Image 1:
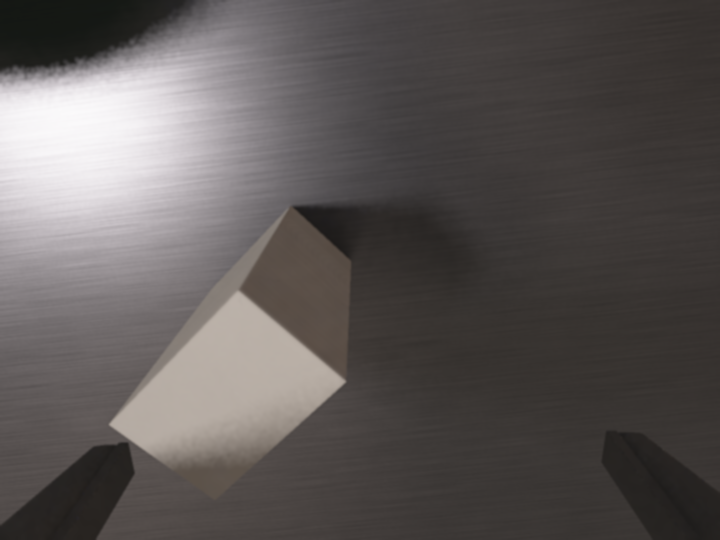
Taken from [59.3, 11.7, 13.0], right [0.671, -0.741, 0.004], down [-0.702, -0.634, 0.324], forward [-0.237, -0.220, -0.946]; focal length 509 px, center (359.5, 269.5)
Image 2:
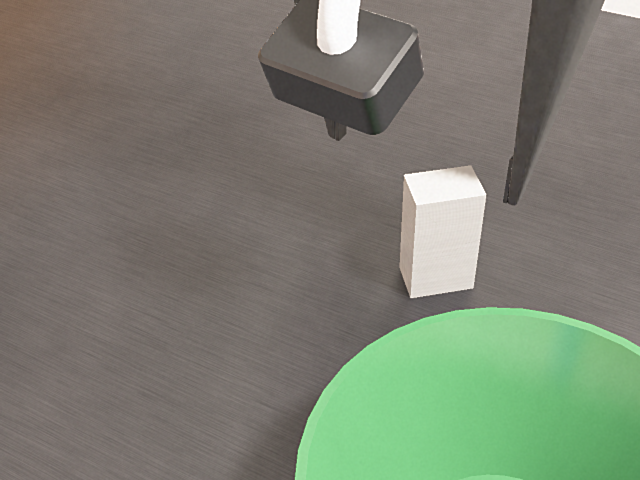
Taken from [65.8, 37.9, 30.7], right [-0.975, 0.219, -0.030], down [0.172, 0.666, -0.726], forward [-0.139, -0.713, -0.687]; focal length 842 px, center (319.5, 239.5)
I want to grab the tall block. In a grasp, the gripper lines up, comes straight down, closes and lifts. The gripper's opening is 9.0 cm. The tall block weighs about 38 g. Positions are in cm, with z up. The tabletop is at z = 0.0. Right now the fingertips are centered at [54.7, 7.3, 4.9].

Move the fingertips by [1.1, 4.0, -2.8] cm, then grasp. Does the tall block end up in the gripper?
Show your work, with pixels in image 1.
Open fingertips: [62, 242] and [467, 231]
Their height above the table: 2.1 cm
Way in: clear.
The fingers overlap it by 4.0 cm from their tips.
They meet a corner or a slope.
That's too steep for friction to hold.
Answer: No

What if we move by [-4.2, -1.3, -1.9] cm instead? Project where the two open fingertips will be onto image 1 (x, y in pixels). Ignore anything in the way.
[113, 535] and [470, 527]
